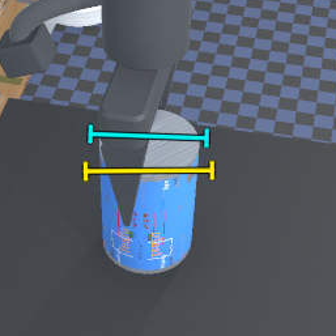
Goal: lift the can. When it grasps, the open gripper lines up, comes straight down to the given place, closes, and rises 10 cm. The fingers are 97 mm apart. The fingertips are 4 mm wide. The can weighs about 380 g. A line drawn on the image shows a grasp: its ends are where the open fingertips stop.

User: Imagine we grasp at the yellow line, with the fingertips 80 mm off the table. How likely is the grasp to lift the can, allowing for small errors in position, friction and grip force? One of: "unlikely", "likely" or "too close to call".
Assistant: likely
